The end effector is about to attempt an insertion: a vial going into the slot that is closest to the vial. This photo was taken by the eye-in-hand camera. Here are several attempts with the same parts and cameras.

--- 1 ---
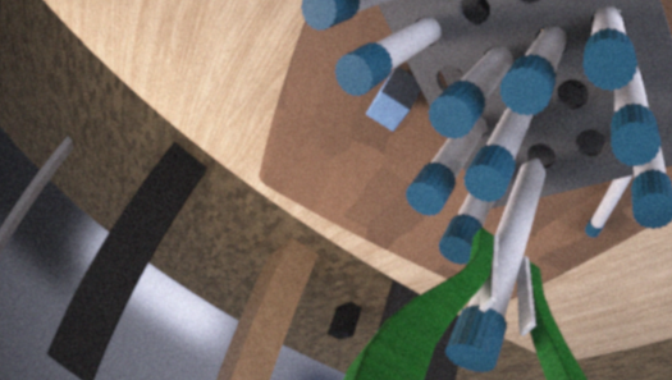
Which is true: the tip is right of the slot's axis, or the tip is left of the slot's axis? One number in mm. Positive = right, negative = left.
-1.3
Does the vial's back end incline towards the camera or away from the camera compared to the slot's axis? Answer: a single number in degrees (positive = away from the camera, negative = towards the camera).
0
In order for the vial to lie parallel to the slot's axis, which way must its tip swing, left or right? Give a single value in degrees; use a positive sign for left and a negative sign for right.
0
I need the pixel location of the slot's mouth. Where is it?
[540, 156]
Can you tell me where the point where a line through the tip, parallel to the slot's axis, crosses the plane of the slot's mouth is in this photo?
[536, 160]

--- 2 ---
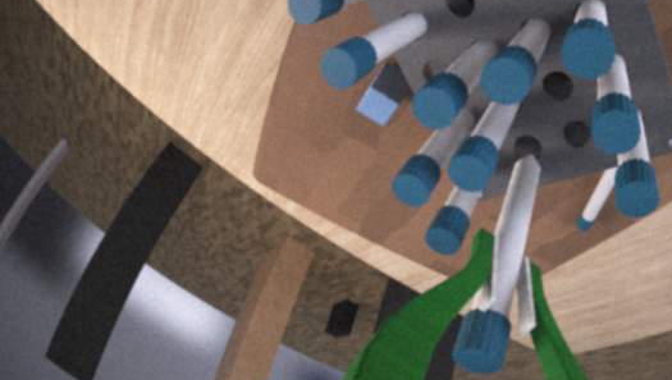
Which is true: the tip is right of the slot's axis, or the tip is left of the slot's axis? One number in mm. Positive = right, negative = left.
2.5
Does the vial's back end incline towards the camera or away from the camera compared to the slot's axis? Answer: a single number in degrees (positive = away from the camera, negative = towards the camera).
1
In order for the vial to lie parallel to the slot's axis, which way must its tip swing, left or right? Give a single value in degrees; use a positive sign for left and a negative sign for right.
-2
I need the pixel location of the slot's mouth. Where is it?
[527, 148]
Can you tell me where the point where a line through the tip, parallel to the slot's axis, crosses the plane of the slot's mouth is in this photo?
[531, 154]

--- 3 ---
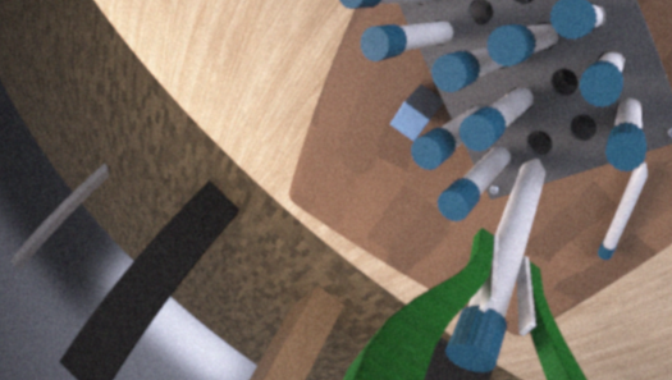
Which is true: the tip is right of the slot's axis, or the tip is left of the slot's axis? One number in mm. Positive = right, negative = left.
3.3
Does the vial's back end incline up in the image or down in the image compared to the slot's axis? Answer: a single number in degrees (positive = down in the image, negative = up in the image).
9
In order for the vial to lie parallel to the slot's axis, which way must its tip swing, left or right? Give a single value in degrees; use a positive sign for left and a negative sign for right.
-5
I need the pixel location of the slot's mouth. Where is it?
[539, 143]
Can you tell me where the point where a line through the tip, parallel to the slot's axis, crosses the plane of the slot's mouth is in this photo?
[545, 147]

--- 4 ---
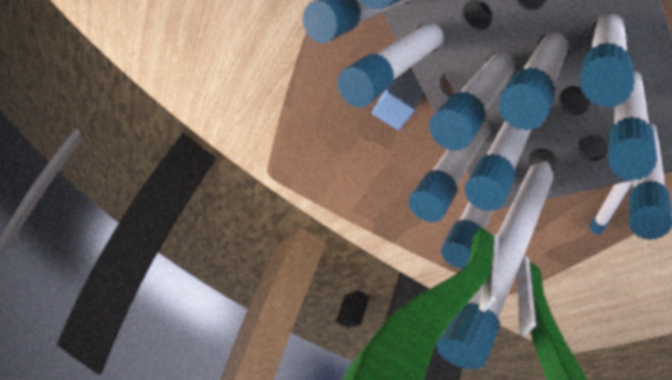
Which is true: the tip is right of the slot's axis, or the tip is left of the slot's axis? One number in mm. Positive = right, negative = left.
1.5
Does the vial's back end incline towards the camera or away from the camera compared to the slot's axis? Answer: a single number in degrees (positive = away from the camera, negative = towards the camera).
-2
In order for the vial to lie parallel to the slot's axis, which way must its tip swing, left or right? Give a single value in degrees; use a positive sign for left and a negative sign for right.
3
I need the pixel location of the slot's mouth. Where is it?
[543, 160]
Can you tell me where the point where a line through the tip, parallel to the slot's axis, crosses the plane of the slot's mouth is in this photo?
[545, 162]

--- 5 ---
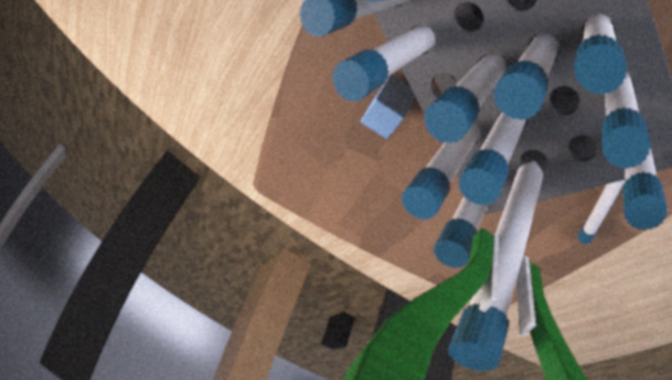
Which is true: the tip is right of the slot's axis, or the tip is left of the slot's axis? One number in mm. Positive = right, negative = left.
0.1
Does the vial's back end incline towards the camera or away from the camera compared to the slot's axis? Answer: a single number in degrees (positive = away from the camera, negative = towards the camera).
0
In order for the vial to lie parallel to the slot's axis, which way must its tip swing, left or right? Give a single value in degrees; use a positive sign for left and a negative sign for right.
0
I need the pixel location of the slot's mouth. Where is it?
[533, 162]
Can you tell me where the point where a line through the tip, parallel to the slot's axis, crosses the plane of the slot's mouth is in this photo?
[533, 162]

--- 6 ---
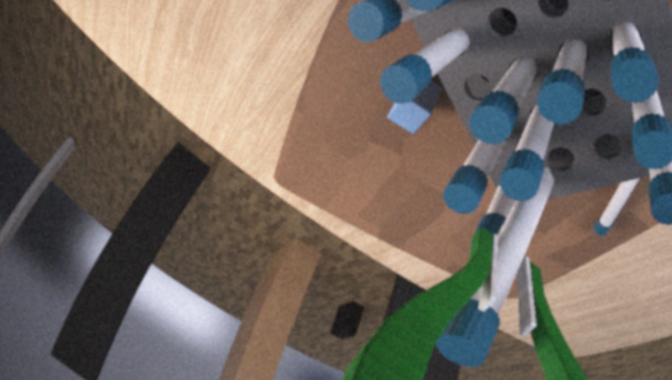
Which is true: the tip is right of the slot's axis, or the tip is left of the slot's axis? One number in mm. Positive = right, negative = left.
-5.8
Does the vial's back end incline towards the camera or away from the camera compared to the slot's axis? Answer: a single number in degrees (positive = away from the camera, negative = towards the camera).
-3
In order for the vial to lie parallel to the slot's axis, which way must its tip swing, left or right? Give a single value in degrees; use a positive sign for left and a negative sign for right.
5
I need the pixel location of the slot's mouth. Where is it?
[560, 159]
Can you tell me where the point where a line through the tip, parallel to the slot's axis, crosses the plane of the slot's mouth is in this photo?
[549, 155]

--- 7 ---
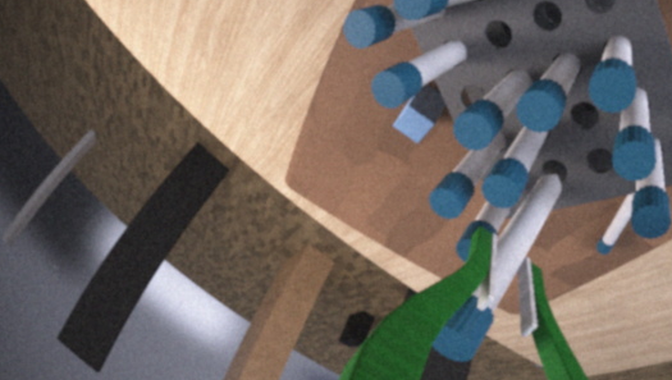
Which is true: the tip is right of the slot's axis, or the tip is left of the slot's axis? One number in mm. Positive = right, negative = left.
1.3
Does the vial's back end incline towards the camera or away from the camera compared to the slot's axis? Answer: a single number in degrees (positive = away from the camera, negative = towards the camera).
-2
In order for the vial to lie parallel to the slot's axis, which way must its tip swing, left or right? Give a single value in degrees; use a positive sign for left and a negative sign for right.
5
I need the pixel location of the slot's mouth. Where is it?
[554, 172]
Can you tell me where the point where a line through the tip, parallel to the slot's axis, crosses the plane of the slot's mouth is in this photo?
[559, 165]

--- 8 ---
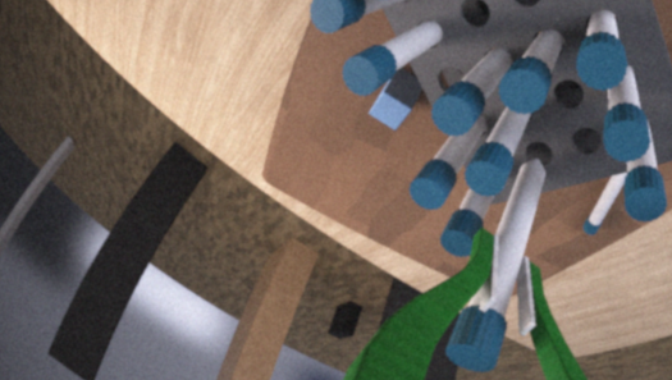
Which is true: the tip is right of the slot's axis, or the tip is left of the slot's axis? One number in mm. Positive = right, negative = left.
0.0
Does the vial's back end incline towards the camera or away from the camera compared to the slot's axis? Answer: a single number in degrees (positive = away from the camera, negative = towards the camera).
0
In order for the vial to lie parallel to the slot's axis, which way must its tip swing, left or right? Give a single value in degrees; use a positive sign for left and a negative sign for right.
0
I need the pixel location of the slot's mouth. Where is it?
[538, 154]
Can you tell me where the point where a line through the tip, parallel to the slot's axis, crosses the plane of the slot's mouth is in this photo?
[538, 154]
